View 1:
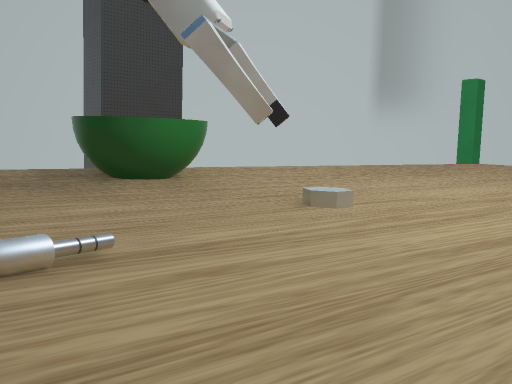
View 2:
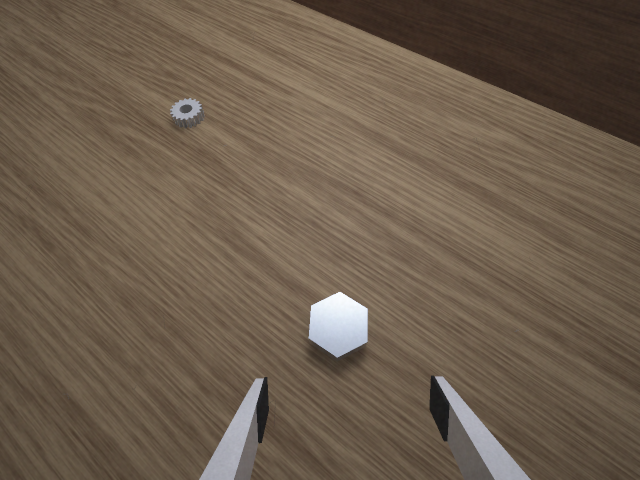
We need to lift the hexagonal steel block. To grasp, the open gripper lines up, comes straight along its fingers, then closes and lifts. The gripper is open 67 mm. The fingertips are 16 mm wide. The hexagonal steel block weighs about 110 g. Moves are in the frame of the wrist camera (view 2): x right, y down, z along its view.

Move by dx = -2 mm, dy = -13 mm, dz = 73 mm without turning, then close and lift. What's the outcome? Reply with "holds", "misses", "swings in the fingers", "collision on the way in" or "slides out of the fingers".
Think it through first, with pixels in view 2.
Open fingertips: [281, 321] and [389, 319]
Their height above the table: 9 mm
Way in: clear.
The fingers overlap it by 11 mm from their tips.
Width at the pads: 35 mm
Once gripped, the pads press on it head-on.
Weight: about 110 g
Center of mass: [338, 326]
The pads can hold that.
Answer: holds
